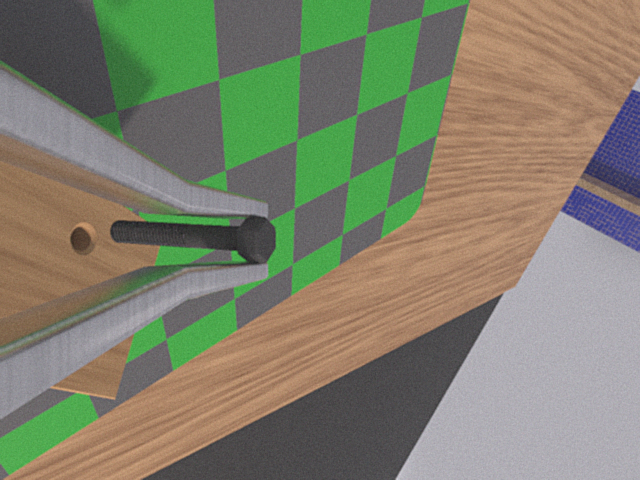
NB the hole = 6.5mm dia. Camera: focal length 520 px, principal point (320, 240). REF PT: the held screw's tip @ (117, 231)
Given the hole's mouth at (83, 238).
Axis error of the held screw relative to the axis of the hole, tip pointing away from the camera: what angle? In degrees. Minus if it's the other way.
-1
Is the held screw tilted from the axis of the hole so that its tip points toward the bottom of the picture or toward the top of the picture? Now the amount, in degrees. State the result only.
2 degrees up
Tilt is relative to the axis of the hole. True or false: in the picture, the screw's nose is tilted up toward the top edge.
True
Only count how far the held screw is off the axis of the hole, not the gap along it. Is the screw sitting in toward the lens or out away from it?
out
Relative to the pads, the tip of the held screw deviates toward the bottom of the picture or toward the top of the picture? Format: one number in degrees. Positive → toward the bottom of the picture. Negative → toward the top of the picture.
-3
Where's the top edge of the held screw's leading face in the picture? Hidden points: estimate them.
(118, 219)
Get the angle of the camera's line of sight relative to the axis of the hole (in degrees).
43
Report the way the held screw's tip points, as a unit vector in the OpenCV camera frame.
[-0.92, -0.05, 0.38]
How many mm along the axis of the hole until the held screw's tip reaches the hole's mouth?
8 mm
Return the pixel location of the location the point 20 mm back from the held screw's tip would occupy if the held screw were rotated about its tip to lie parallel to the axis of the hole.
(181, 232)
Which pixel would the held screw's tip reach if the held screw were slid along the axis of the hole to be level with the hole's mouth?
(94, 231)
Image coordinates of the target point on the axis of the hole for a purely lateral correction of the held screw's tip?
(107, 239)
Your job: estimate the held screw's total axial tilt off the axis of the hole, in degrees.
2
